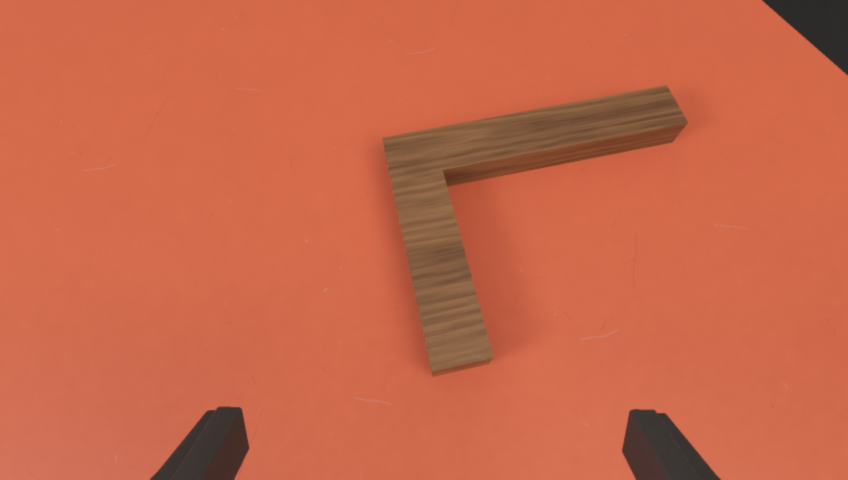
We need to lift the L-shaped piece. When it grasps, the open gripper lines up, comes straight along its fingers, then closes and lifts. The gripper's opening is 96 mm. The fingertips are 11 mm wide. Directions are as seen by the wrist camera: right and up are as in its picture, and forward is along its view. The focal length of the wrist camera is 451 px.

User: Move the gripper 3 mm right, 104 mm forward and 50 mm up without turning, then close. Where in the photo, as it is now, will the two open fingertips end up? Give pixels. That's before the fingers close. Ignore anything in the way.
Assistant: (336, 236) and (535, 235)

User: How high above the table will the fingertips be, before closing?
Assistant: 19 mm

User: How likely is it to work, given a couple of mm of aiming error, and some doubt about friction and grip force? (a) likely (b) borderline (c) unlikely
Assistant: b

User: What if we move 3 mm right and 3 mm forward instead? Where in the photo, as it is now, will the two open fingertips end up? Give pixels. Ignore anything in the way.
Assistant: (263, 423) and (633, 426)

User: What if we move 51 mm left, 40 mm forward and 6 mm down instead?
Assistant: (144, 397) and (422, 399)
